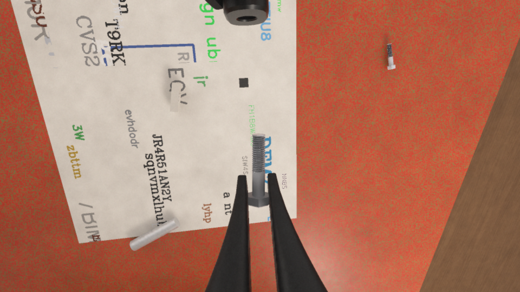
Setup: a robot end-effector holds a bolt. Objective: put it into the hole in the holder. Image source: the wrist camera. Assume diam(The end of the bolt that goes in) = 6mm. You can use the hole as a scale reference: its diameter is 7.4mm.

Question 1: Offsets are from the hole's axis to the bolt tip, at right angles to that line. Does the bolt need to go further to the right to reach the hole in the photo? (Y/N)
N

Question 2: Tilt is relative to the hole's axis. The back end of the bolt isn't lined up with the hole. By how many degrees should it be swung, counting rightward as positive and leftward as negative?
+4°

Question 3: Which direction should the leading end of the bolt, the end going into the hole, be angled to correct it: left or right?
left

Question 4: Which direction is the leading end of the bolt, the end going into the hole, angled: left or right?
right
